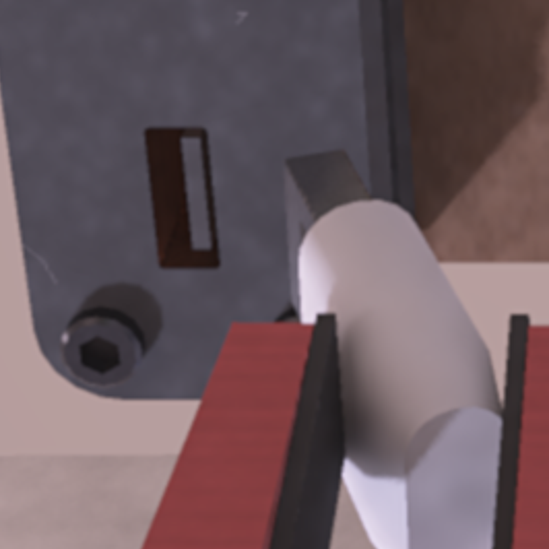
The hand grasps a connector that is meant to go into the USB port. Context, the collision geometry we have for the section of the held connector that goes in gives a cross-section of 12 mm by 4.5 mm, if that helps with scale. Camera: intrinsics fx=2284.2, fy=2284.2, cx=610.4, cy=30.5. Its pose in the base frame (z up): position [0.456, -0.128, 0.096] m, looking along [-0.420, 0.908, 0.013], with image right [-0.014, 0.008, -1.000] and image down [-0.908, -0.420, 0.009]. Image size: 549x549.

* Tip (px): (317, 225)
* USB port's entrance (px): (182, 199)
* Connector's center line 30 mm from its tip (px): (437, 461)
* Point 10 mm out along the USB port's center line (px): (158, 267)
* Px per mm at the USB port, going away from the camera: 11.4
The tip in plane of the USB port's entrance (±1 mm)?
No
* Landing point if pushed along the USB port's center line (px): (331, 168)
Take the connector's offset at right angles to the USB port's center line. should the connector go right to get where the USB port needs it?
no
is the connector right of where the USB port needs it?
yes
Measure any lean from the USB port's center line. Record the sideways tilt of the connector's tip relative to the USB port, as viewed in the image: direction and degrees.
Left, 20°
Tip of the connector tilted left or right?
Left
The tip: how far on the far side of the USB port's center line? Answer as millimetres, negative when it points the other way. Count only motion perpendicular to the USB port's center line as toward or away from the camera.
-6.2
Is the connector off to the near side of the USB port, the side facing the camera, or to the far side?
near
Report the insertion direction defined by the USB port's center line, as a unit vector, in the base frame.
[0.00, 1.00, 0.00]
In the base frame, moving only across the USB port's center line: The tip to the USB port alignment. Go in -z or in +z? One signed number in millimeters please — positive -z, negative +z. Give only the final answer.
-11.5
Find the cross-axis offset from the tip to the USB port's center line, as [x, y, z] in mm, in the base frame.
[-2.5, 0.0, 11.5]
